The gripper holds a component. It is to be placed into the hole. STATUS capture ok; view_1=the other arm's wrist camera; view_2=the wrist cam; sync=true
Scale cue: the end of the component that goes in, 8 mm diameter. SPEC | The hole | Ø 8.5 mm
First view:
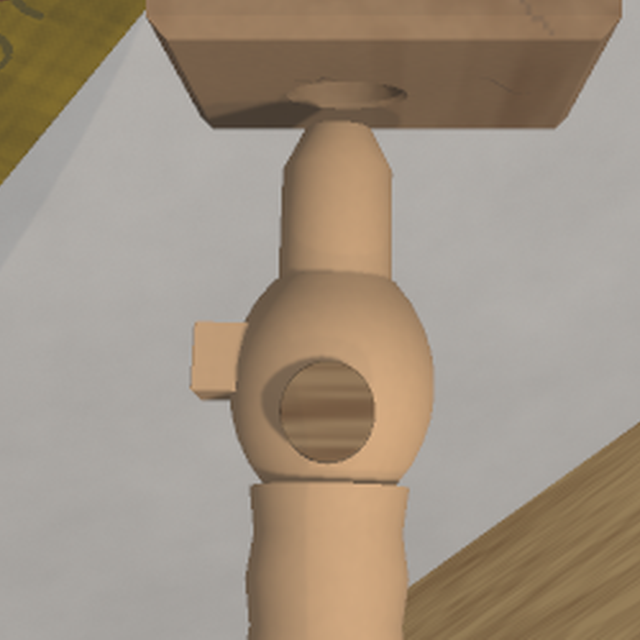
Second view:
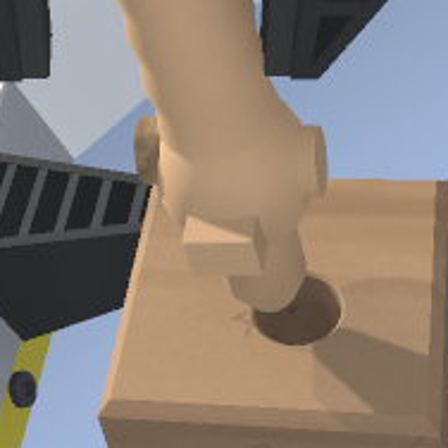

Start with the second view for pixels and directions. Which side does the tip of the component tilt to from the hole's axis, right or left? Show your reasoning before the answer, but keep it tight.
Tip at x=271, y=291
30 mm back along its center line: x=204, y=66
If it were straight, that would be at x=230, y=62
The difference has a component of 26.9 px left
At about 12.09 px/mm, that's 26.9 / 12.09 = 2.2 mm
Its tail end leans asin(2.2 / 30) = 4° that way, so its tip points right
Answer: Right
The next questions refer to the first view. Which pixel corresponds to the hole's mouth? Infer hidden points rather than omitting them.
x=347, y=95
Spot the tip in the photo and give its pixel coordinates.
x=338, y=130
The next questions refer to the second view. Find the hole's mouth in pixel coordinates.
x=297, y=307
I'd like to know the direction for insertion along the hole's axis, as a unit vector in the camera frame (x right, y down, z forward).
[0.16, 0.75, 0.64]
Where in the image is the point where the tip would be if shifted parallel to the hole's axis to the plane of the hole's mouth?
x=274, y=311
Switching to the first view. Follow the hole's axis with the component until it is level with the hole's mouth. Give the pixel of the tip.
x=339, y=89
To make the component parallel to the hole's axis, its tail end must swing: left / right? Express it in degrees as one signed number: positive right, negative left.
1
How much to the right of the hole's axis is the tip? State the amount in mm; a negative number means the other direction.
-0.6
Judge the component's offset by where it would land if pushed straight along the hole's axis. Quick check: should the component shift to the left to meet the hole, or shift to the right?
It should shift to the right.
